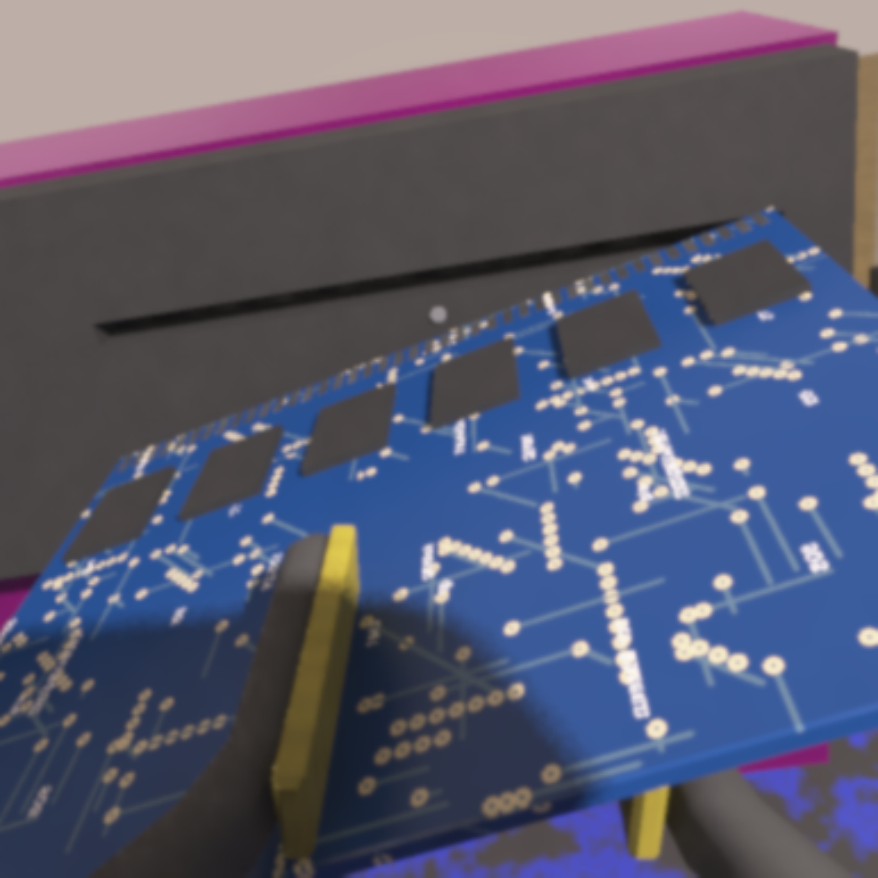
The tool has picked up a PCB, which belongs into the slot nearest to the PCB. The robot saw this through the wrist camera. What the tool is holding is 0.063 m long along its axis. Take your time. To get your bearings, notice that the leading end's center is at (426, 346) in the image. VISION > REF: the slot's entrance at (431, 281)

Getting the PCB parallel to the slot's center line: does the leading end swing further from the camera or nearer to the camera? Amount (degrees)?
Further, 0.1°
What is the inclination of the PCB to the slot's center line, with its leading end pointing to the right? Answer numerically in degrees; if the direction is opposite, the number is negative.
0.7
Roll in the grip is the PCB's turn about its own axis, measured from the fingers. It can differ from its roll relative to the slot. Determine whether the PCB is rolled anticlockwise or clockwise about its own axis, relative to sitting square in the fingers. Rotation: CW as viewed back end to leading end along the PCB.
Anticlockwise
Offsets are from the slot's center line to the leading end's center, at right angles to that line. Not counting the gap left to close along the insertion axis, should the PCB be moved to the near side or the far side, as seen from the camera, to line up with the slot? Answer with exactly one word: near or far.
near
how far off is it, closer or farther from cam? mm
farther, 6.0 mm
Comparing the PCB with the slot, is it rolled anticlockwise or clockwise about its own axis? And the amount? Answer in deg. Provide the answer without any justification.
Anticlockwise, 13.3°
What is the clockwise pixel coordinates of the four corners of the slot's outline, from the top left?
(94, 323), (780, 211), (780, 237), (103, 347)
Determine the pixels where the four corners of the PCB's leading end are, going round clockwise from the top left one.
(135, 452), (753, 213), (757, 226), (141, 462)
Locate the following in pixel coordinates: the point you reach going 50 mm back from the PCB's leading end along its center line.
(391, 668)
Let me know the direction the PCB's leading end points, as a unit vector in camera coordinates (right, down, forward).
[0.00, -0.42, 0.91]
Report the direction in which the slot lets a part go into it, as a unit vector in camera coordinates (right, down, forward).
[-0.01, -0.41, 0.91]
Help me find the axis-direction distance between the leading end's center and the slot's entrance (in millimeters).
6.3 mm
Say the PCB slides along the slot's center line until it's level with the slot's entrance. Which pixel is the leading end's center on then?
(428, 325)
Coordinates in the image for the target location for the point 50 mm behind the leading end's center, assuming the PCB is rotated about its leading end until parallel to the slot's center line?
(400, 668)
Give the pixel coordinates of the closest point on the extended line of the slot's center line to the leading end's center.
(430, 300)
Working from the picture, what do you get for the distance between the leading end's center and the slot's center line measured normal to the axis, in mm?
6.0 mm
